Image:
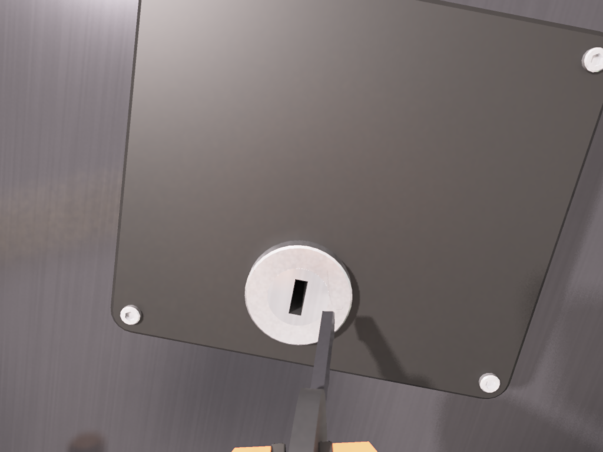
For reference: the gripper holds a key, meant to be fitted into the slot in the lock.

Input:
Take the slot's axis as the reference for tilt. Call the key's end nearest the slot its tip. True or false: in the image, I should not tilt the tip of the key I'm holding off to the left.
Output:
False

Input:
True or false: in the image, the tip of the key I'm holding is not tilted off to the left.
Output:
True

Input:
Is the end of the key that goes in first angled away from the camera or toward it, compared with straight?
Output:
toward

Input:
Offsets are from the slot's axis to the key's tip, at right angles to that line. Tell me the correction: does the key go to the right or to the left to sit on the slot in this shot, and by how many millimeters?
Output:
To the left, 7 millimeters

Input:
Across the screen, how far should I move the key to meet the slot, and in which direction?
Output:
7 mm to the left

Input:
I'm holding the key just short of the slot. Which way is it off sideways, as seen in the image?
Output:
Right.

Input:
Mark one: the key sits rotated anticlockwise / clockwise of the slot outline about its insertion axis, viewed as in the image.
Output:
anticlockwise

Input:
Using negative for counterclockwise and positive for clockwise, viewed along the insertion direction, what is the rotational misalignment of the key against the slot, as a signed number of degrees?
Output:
-13°
